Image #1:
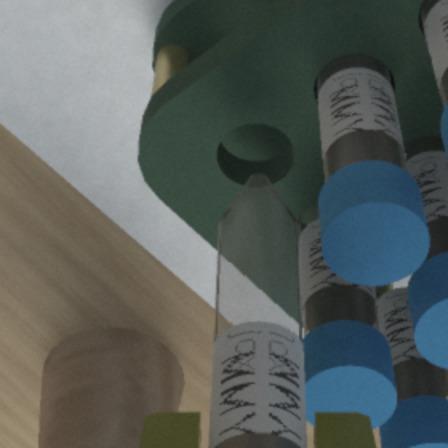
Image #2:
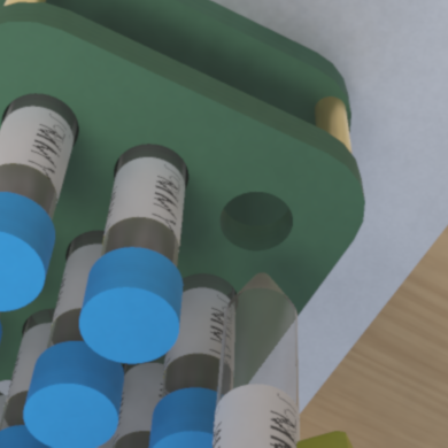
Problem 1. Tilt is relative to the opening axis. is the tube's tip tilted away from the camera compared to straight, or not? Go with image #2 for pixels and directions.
yes
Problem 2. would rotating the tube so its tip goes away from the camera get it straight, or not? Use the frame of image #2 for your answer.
no
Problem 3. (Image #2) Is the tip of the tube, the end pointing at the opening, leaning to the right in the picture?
Yes
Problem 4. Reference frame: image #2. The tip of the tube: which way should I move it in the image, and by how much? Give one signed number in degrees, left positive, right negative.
1.6°
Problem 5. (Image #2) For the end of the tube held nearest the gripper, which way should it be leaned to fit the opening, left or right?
right
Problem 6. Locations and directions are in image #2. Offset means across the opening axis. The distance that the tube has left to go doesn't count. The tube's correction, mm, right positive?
-0.7 mm
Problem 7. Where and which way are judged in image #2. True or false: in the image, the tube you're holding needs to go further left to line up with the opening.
True
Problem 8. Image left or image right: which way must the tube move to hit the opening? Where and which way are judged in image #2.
Image left
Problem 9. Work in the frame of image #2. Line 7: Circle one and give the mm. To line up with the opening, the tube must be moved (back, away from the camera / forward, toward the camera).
Forward, toward the camera, 2.9 mm
